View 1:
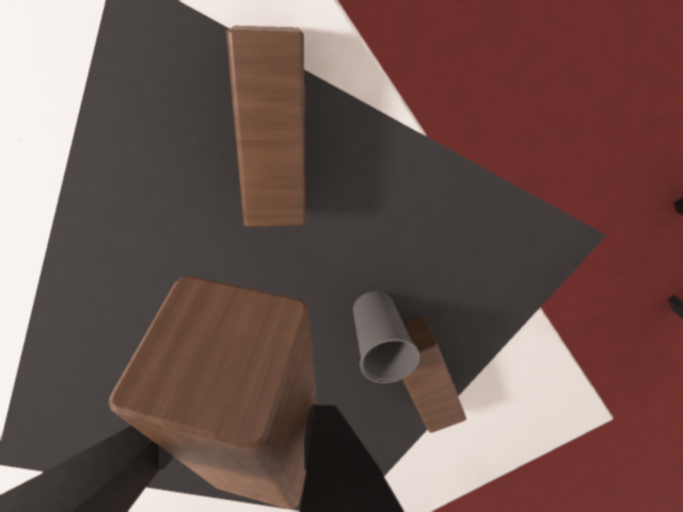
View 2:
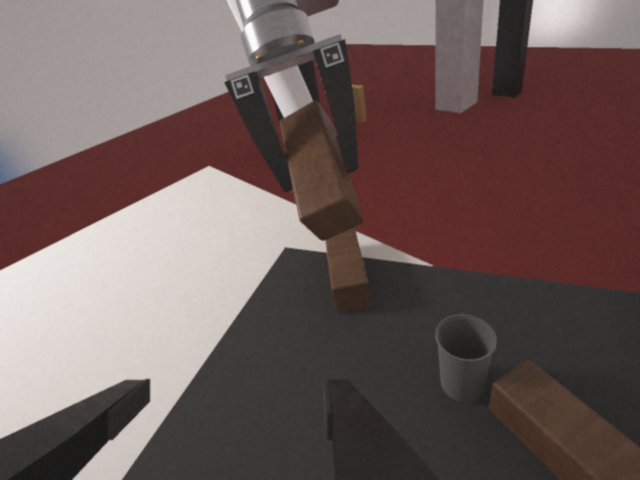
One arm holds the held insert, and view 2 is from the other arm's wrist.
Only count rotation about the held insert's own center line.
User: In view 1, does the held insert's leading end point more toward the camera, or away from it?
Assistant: Away
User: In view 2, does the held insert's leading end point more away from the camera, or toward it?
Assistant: Toward
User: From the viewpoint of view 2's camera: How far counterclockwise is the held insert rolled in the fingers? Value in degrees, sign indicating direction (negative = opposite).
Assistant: 14
